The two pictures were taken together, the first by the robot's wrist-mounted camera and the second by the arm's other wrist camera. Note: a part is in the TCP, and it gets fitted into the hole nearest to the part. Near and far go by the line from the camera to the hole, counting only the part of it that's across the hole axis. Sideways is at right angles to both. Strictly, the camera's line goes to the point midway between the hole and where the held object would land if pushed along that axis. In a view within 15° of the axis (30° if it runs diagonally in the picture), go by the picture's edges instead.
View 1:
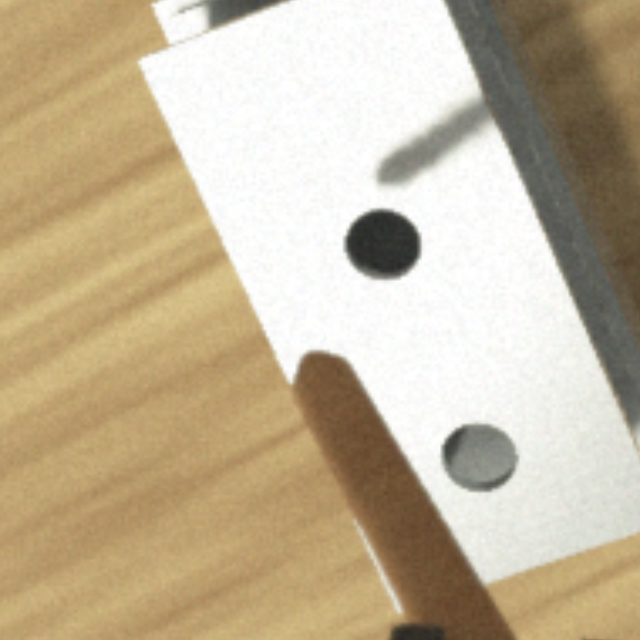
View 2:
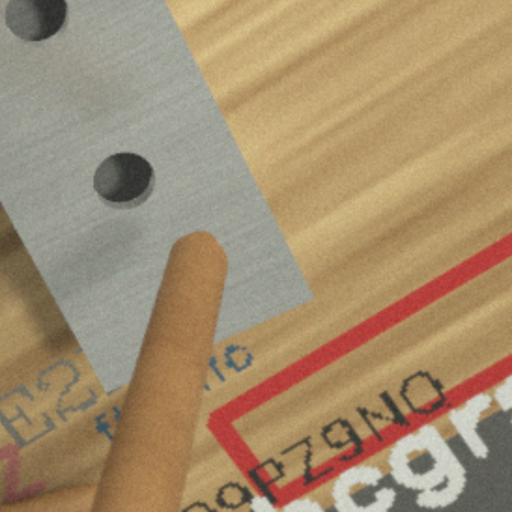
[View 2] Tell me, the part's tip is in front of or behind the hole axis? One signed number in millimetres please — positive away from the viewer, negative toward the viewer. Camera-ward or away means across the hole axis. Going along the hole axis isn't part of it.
-0.4
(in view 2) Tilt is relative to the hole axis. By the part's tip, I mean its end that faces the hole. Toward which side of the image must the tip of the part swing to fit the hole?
Left
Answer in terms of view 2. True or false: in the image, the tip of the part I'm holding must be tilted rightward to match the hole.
False
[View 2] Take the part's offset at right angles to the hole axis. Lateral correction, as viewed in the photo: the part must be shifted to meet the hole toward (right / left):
Left
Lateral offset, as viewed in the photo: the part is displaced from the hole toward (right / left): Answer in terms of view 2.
Right
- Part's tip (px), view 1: [313, 364]
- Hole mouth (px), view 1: [383, 245]
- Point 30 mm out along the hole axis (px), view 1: [348, 382]
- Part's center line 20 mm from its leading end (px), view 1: [373, 472]
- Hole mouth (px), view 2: [124, 181]
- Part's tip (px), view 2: [203, 243]
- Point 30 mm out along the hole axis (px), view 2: [183, 300]
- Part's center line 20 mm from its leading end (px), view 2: [178, 341]
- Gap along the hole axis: 22.4 mm
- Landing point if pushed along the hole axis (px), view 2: [155, 163]
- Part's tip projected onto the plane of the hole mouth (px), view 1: [343, 263]
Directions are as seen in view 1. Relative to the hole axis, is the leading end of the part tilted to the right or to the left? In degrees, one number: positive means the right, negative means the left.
-22
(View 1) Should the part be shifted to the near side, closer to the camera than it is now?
Yes
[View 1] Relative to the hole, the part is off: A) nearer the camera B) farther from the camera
B
